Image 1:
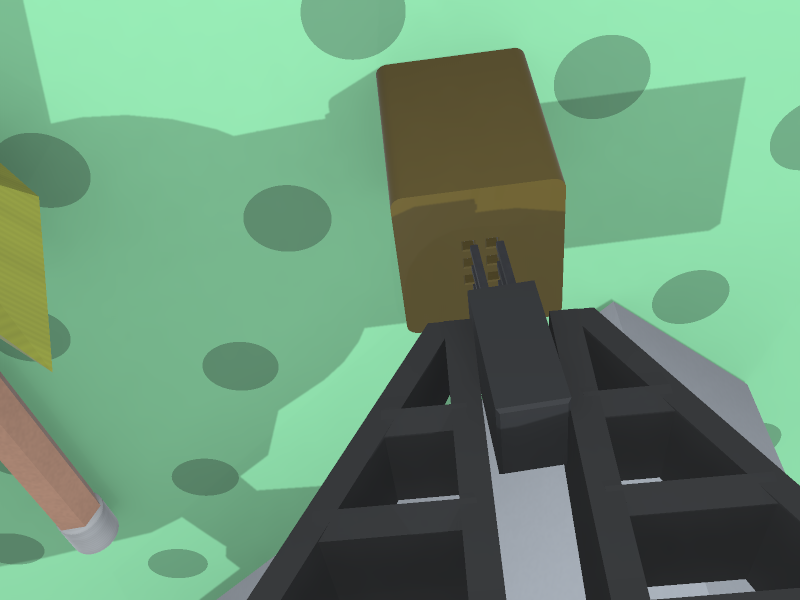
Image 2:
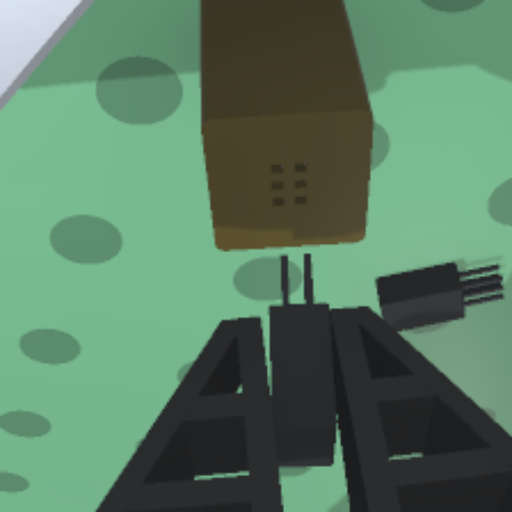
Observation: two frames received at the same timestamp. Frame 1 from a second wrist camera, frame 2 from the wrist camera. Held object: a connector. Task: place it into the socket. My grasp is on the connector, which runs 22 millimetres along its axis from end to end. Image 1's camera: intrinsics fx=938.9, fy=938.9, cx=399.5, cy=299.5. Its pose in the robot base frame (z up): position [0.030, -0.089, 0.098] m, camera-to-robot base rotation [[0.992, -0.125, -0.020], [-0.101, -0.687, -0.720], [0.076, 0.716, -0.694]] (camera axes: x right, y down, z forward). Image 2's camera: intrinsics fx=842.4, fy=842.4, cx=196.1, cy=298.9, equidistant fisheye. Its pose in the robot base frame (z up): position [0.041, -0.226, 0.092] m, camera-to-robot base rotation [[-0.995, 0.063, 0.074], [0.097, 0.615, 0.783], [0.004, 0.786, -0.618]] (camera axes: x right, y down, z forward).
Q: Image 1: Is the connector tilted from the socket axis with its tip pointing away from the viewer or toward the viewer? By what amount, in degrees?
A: 2.4° away
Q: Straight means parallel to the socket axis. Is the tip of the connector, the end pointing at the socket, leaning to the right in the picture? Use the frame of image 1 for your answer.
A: No
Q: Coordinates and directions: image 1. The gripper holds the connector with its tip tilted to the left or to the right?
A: The tip is tilted to the left.
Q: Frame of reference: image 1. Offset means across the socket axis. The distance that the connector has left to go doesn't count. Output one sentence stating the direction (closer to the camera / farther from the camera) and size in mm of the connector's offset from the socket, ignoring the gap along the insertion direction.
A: The connector is 6.3 mm closer to the camera.
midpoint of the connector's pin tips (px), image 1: [488, 265]
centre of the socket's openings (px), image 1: [481, 261]
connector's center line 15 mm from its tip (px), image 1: [518, 377]
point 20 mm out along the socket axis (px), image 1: [510, 408]
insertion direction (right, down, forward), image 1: [-0.08, -0.72, 0.69]
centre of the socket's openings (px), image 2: [289, 185]
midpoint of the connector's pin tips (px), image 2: [295, 270]
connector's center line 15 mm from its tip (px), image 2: [301, 388]
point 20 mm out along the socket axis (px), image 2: [305, 331]
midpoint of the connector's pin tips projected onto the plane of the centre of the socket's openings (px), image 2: [290, 224]
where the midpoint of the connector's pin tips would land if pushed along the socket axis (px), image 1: [478, 218]
